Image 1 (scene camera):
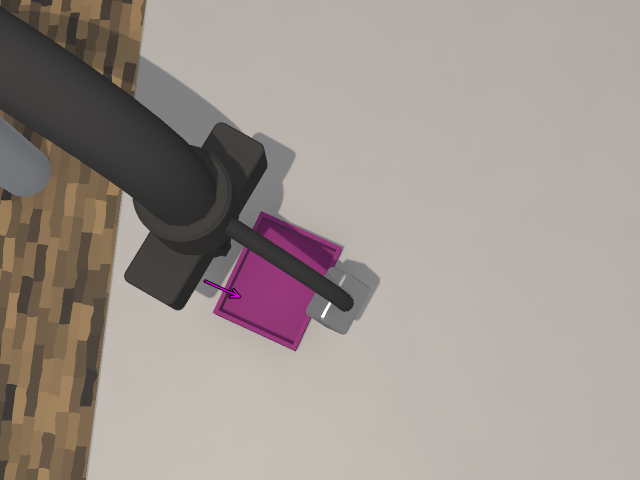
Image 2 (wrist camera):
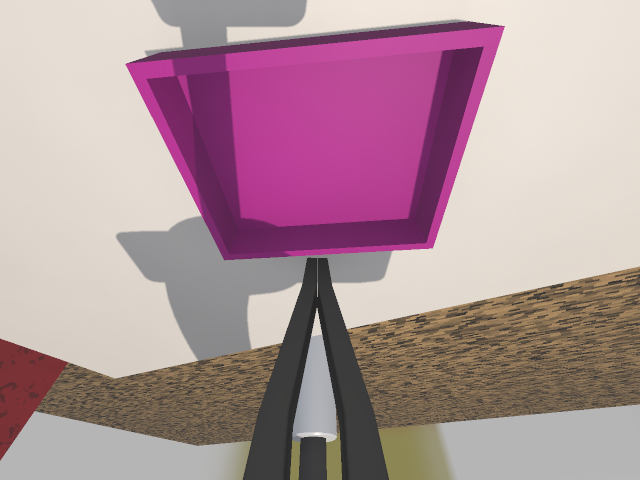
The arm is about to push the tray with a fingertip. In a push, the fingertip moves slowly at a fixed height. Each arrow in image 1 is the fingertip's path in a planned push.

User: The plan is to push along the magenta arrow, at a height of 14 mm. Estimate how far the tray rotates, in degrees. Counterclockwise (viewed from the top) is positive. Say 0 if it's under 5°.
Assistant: 14
